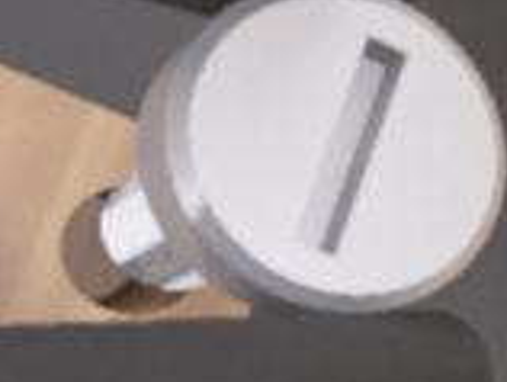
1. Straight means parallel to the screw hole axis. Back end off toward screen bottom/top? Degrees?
Toward screen top, 6°
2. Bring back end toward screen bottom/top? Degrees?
Toward screen bottom, 6°
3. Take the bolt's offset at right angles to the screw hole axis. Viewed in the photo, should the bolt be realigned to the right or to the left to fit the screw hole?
Left
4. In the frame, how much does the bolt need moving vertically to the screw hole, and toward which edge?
2 mm, toward the bottom edge
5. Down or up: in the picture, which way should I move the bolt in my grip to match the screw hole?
down
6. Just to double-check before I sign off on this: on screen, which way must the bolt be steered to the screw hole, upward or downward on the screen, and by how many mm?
Downward, 2 mm
